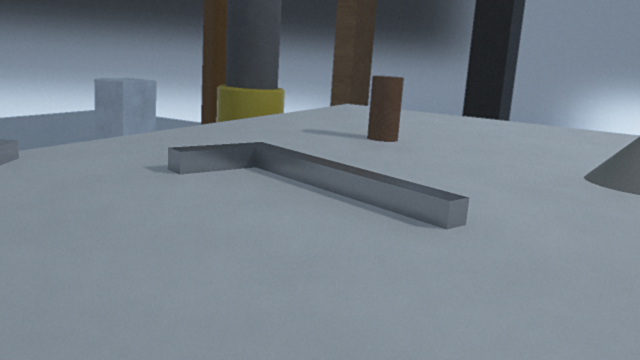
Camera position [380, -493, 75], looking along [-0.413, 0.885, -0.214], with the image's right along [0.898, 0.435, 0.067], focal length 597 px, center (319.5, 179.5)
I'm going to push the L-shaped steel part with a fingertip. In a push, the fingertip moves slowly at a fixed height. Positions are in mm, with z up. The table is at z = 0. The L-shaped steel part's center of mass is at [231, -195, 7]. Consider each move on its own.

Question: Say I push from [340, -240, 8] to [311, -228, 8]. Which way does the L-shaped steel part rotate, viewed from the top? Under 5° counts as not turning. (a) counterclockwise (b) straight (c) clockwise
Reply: b

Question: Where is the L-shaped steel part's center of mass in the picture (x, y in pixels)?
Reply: [304, 172]

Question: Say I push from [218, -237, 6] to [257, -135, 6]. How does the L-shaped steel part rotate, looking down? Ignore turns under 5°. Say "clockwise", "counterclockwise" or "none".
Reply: counterclockwise

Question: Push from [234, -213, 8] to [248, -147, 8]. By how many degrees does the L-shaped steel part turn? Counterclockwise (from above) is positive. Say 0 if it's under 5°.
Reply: 29

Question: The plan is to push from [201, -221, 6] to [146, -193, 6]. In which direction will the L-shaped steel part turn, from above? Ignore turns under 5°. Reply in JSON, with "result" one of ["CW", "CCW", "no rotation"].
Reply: {"result": "CW"}
